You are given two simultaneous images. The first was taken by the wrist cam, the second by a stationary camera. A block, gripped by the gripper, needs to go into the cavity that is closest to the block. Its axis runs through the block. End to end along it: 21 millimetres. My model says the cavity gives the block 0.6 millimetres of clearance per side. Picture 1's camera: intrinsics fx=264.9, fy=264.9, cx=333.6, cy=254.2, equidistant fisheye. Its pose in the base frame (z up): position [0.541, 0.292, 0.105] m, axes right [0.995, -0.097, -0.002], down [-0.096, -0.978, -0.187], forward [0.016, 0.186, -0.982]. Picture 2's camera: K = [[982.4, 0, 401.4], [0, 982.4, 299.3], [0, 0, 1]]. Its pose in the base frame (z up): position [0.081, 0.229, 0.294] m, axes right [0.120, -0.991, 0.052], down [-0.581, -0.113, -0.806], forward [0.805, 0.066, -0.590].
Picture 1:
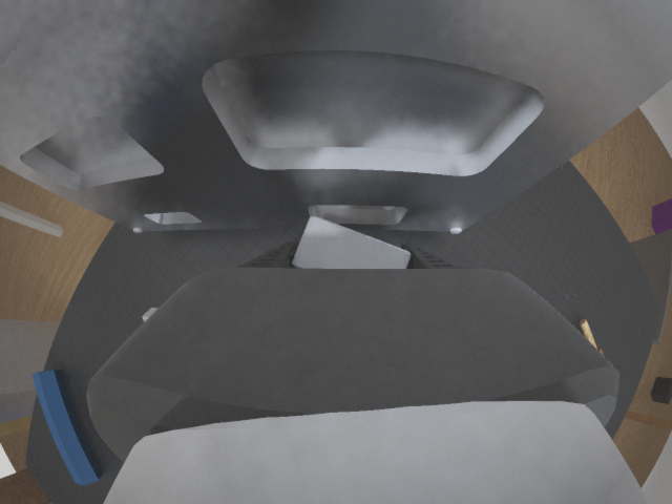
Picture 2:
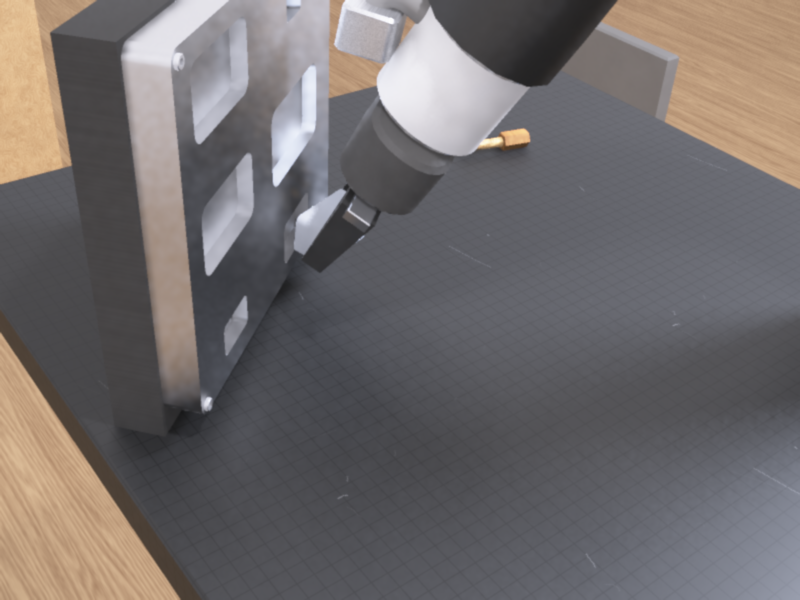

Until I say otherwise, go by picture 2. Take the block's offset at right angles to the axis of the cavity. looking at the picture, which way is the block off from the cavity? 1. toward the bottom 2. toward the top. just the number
2
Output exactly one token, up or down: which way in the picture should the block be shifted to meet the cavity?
down
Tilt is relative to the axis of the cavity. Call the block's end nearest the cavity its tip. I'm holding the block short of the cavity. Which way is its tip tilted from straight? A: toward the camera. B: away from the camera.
B
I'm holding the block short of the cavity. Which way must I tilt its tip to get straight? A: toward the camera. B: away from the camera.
A
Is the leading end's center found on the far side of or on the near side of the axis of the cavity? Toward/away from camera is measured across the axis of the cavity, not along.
near side
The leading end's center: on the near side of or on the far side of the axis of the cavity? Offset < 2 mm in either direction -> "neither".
near side
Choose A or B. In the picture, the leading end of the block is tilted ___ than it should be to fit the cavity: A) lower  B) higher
B
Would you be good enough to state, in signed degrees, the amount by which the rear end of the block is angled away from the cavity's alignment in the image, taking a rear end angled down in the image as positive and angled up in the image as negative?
+17°
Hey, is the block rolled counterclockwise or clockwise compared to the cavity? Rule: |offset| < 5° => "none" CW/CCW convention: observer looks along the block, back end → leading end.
none
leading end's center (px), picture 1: (359, 237)
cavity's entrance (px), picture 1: (357, 215)
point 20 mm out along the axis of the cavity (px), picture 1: (357, 258)
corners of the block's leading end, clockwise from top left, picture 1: (311, 214), (411, 252), (399, 256), (317, 225)
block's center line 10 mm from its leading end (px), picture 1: (351, 259)
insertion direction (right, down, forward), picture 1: [0.01, -0.98, 0.19]
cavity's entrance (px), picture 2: (296, 227)
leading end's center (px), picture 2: (317, 218)
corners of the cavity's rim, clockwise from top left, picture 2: (308, 189), (308, 226), (284, 266), (283, 227)
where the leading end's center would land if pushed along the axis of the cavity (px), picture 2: (296, 215)
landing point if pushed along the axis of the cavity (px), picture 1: (359, 209)
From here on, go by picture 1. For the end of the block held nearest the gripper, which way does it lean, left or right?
left
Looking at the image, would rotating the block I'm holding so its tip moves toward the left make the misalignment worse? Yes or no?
No
